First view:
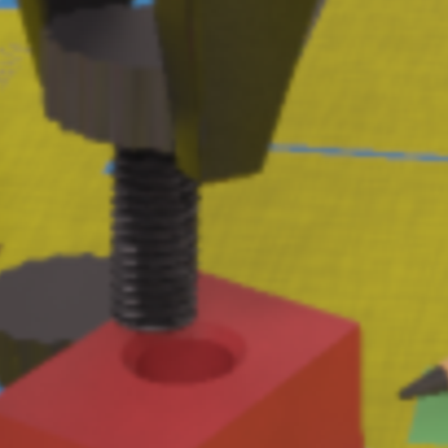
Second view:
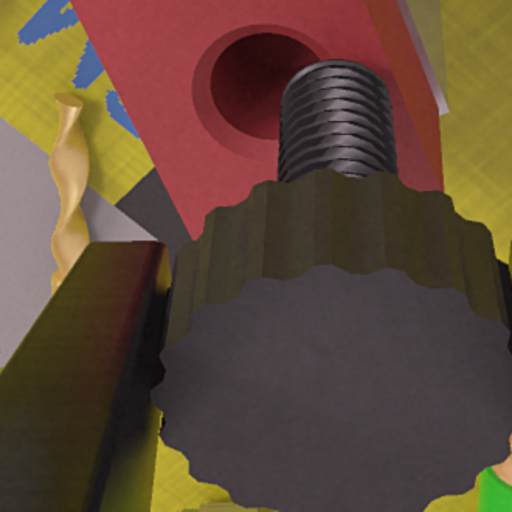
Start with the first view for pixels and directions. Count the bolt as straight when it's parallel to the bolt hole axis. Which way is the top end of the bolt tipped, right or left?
It's tipped right.

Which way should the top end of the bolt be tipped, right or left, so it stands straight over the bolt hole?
It should be tipped left.

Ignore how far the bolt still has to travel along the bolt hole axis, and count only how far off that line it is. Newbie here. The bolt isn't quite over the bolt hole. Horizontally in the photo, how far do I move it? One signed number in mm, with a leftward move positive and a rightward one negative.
-3.8 mm

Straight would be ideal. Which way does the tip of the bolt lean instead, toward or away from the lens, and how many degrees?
Toward the lens, 7°

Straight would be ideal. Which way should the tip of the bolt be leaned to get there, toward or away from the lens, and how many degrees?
Away from the lens, 7°

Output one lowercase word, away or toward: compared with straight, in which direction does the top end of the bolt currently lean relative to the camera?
away

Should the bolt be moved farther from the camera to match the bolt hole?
No
